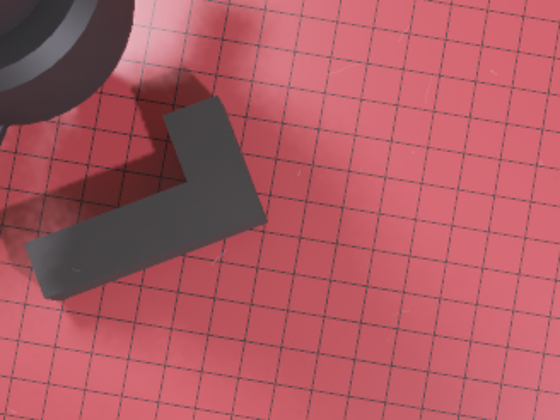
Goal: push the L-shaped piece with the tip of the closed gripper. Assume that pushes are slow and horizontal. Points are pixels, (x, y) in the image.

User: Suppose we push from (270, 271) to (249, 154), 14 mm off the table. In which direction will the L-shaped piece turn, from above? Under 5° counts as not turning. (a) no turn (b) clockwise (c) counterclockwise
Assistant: c

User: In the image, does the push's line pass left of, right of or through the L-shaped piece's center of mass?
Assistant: Right of it

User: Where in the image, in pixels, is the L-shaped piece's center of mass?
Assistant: (162, 211)

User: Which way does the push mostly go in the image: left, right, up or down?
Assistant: up
